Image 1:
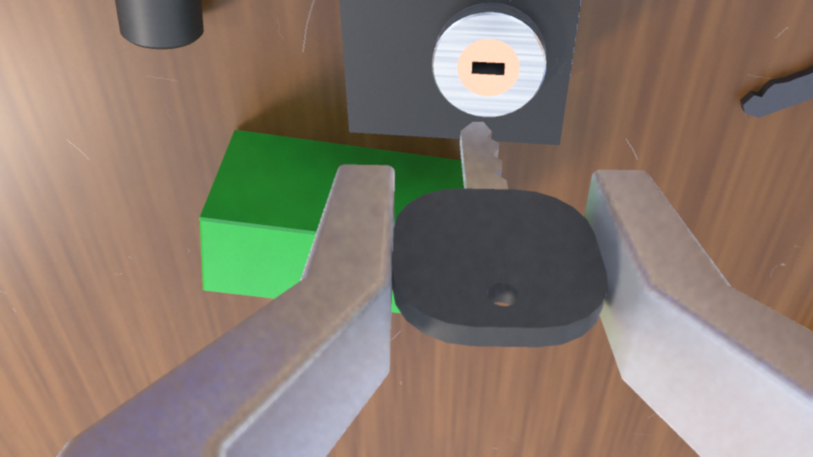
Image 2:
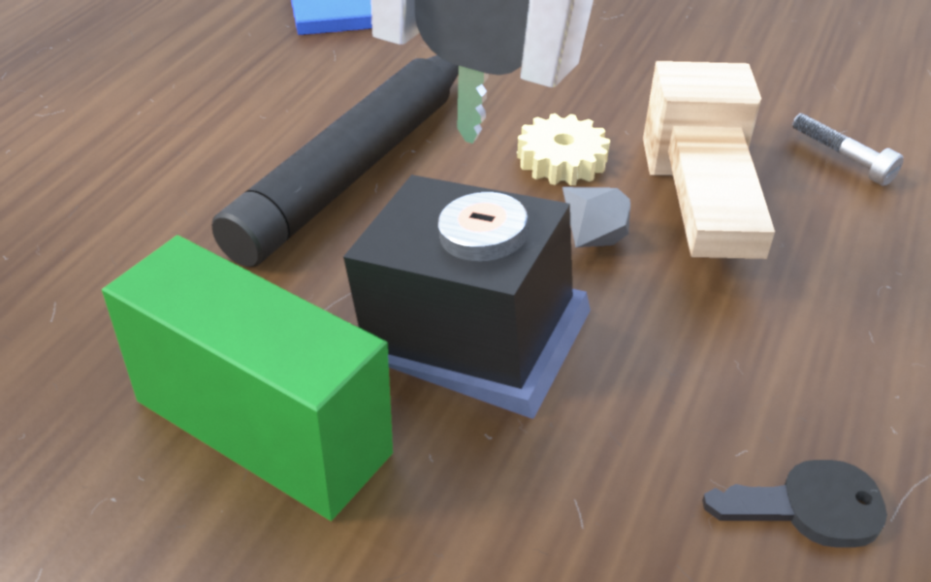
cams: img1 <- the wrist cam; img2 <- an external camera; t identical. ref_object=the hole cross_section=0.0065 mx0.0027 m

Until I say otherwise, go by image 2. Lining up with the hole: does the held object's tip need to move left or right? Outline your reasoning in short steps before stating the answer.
Tip at (471, 139), hole at (482, 217)
Gap along the axis ≈ 22.5 mm
Pushed straight in, it lands at (479, 217)
Its miss has a component of 3.0 px left
Scale that way ≈ 4.01 px/mm
Offset = 3.0 / 4.01 = 0.7 mm
=> right
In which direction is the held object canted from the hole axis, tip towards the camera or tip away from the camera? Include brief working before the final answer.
If it were straight, the held object would be seen about 58° from end-on
It's seen about 55° from end-on
Its back end leans 58 - 55 = 3° towards the camera, so its tip points away from the camera
=> away
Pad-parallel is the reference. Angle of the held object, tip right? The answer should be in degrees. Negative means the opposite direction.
0
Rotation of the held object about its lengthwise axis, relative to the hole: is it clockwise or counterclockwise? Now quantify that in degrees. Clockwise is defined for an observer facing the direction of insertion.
clockwise, 2 degrees
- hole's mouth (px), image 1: (488, 68)
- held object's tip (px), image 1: (477, 128)
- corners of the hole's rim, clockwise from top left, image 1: (471, 61), (505, 62), (504, 75), (471, 73)
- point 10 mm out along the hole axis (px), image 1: (485, 92)
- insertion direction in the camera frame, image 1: [0.13, -0.63, 0.77]
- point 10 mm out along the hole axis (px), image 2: (478, 184)
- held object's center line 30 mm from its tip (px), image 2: (475, 24)
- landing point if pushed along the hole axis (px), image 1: (484, 69)
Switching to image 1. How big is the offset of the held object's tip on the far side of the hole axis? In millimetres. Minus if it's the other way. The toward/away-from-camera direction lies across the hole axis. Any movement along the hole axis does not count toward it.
0.3
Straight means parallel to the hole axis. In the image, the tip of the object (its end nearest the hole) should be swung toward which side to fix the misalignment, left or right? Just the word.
right
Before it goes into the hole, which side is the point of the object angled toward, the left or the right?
It's angled toward the left.
